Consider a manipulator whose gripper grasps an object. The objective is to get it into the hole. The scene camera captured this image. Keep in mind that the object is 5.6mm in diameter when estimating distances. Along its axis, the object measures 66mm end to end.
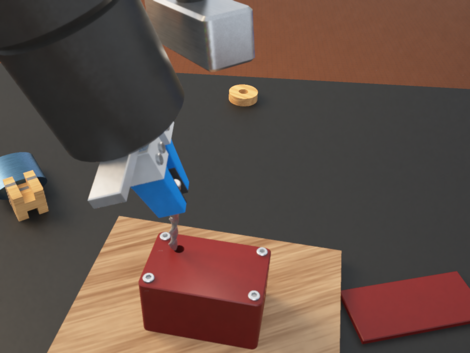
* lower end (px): [172, 247]

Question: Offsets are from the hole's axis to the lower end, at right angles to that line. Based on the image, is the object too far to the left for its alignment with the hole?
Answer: Yes

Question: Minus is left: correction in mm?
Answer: 3.8 mm
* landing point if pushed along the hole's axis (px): [172, 248]
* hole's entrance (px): [179, 249]
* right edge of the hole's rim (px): [184, 248]

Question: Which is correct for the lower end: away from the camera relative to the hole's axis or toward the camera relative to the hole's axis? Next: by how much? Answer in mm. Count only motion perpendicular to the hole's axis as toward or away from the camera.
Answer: away, 0.5 mm

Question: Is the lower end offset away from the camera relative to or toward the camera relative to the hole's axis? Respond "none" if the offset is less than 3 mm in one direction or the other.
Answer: none
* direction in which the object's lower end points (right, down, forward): [-0.12, 0.61, 0.78]
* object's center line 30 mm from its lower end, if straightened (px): [171, 211]
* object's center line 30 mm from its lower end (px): [173, 220]

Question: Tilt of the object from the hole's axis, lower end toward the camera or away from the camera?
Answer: away

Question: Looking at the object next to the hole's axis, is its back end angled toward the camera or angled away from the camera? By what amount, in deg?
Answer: toward, 13°

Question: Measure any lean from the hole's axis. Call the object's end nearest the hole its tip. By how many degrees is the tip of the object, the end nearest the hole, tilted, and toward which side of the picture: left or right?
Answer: 3° to the left

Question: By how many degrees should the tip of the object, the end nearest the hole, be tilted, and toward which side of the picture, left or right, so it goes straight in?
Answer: 3° to the right
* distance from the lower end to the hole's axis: 3.8 mm
